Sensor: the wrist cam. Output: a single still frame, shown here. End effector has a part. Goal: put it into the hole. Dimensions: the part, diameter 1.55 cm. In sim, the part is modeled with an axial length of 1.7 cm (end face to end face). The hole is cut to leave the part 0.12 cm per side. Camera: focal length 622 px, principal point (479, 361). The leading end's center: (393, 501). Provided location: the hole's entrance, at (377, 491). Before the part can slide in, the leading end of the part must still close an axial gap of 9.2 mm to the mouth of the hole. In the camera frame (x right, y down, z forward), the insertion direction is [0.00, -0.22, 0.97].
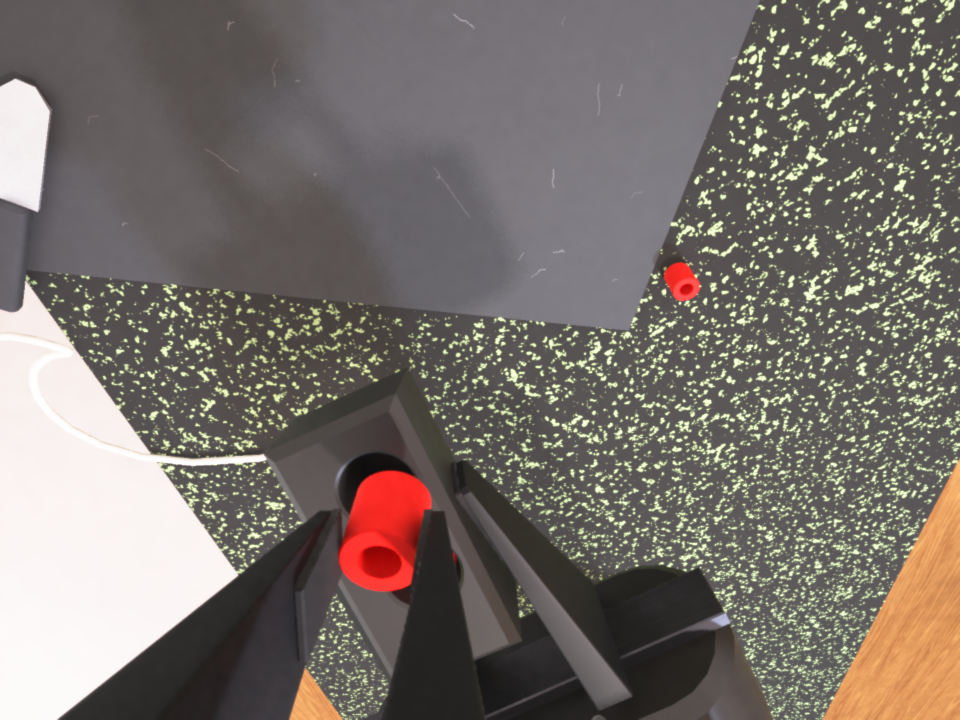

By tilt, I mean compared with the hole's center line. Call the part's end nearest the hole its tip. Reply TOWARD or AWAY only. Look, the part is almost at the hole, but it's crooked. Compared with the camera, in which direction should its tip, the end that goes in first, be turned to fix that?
AWAY
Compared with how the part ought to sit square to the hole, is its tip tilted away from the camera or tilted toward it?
Toward it
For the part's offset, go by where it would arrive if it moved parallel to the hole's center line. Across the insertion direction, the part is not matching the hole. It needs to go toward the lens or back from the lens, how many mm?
Back from the lens, 3.6 mm.
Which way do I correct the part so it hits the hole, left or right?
left
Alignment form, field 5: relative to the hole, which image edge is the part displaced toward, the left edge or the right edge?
Right edge
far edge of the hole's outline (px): (366, 526)
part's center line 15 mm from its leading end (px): (381, 554)
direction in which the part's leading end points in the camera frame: [0.03, -0.46, 0.89]
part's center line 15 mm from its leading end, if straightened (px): (383, 537)
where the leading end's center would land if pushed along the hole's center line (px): (399, 482)
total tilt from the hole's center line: 15°
